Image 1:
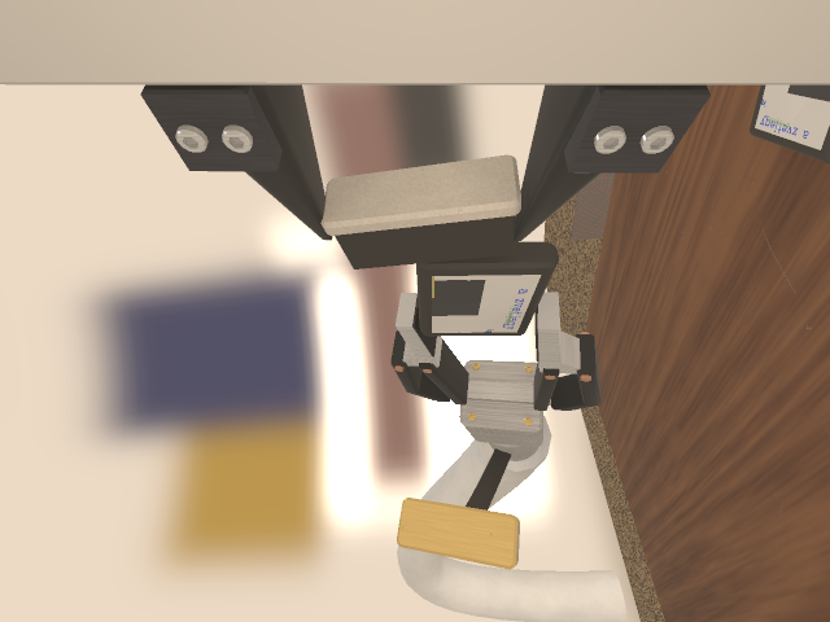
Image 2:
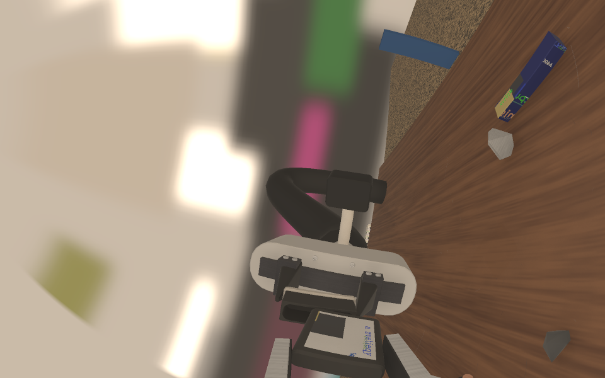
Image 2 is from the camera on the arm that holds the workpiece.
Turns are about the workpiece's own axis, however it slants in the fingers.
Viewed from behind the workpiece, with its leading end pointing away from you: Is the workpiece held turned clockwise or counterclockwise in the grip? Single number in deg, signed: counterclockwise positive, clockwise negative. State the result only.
-8

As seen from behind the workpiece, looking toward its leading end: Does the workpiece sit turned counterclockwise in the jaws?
No

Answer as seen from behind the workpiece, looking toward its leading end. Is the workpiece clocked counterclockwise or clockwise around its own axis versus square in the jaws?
Clockwise
